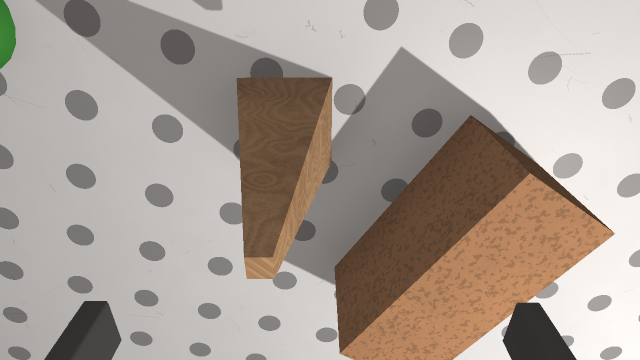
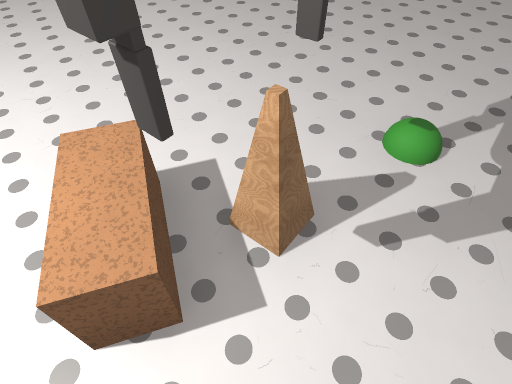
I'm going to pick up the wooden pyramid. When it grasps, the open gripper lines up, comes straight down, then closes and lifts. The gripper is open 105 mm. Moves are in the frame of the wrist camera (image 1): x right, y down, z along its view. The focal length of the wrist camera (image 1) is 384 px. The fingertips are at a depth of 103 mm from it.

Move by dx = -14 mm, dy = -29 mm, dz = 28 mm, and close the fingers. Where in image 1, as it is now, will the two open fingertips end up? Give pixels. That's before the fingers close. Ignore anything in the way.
[119, 205] and [427, 207]

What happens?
It's held firmly, and lifts cleanly.

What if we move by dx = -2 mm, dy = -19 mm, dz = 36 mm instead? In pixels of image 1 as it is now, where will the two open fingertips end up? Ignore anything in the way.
[162, 232] and [453, 234]

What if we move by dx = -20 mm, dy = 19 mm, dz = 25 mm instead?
[95, 349] and [411, 350]
